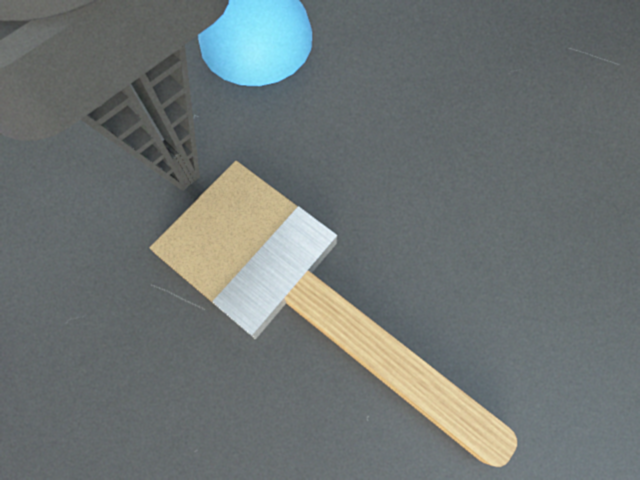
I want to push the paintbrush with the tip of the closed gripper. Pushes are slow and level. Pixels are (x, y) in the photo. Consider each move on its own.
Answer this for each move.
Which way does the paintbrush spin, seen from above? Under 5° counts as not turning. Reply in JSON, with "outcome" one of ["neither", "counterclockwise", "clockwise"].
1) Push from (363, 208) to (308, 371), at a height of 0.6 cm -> {"outcome": "clockwise"}
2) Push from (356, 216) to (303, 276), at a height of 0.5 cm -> {"outcome": "neither"}
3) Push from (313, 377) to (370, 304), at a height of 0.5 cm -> {"outcome": "counterclockwise"}
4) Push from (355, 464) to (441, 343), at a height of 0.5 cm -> {"outcome": "counterclockwise"}
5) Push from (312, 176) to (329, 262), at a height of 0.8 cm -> {"outcome": "clockwise"}
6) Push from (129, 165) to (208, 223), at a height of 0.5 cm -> {"outcome": "neither"}
